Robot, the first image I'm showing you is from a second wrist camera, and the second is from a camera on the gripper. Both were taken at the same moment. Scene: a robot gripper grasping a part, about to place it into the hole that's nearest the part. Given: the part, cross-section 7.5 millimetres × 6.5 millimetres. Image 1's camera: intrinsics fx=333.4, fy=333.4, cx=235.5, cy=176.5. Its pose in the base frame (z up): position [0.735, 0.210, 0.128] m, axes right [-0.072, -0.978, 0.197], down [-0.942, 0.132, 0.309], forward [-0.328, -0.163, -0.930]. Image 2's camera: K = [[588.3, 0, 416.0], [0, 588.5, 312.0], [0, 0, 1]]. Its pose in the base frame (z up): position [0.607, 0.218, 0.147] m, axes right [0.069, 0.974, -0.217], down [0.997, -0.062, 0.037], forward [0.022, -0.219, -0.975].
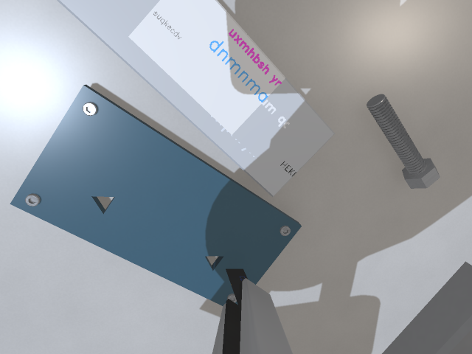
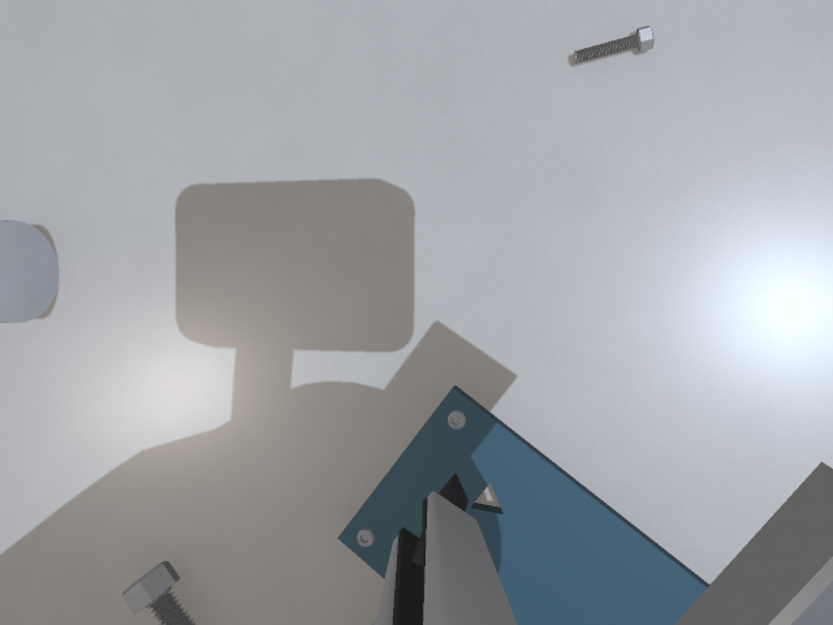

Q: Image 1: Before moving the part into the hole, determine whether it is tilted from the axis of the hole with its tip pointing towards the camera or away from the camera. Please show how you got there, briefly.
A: If it were straight, the part would be seen about 36° from end-on
It's seen about 30° from end-on
Its tail end leans 36 - 30 = 6° towards the camera, so its tip points away from the camera
So: Away

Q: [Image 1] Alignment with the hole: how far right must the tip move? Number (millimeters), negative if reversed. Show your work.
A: Tip at (233,273), hole at (213,261)
Gap along the axis ≈ 4.3 mm
Pushed straight in, it lands at (231,267)
Its miss has a component of 15.4 px right
Scale that way ≈ 2.38 px/mm
Offset = 15.4 / 2.38 = 6.5 mm
So: -6.5

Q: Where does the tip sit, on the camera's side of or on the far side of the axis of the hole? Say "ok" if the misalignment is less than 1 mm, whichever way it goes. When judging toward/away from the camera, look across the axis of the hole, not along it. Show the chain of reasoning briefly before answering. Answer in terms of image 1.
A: Image 1: tip at (233,273), hole at (213,261)
Image 2: tip at (453,488), hole at (487,501)
Let g be the gap along the axis, d the offset away from image 1's camera, and s the offset to the right in image 1
s ≈ 6.5 mm
In image 1 it looks 6.8 mm out along the axis: 0.55 g + 0.84 d - 0.03 s = 6.8
In image 2 it looks -0.3 mm out along the axis: 0.35 g - 0.83 d + 0.44 s = -0.3
Solving: g = 4.2 mm, d = 5.6 mm
So: Far side

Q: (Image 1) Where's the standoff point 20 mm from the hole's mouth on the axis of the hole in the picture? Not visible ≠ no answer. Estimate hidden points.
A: (221,291)

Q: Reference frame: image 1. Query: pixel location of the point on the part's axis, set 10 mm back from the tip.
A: (238,285)

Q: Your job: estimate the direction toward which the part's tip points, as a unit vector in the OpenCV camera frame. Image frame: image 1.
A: [-0.20, -0.21, 0.96]

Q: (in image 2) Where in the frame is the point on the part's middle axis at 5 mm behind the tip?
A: (450,498)

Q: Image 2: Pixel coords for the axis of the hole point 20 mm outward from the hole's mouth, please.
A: (478,535)

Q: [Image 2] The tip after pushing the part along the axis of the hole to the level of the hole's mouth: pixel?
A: (456,482)

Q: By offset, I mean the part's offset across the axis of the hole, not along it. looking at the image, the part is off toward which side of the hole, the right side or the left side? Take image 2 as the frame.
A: the left side

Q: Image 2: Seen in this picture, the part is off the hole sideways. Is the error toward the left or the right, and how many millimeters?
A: Toward the left, 8.5 mm

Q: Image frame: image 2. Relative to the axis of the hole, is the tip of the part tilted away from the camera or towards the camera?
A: Towards
